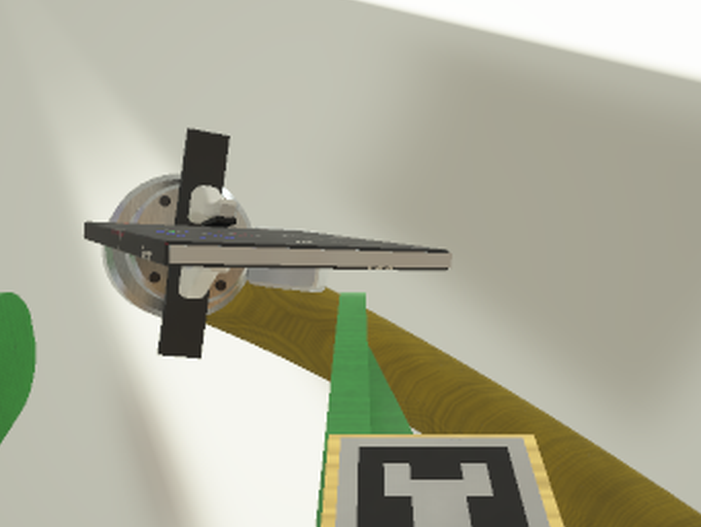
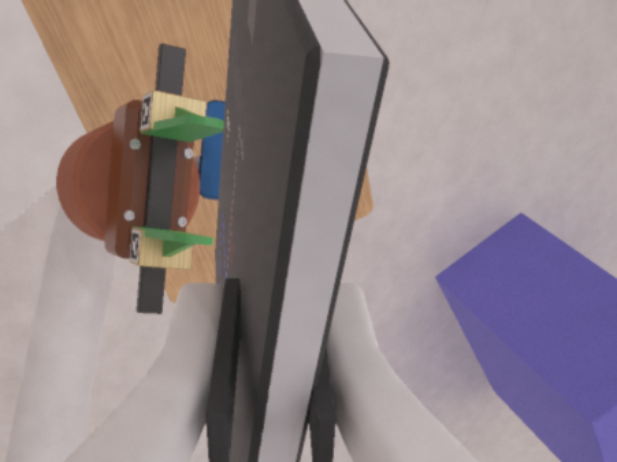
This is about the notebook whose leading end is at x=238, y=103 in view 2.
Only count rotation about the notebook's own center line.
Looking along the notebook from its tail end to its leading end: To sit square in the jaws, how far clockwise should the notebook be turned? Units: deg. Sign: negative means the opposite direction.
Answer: -7

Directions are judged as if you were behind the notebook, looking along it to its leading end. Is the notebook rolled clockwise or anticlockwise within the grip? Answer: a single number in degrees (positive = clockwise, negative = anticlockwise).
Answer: 7
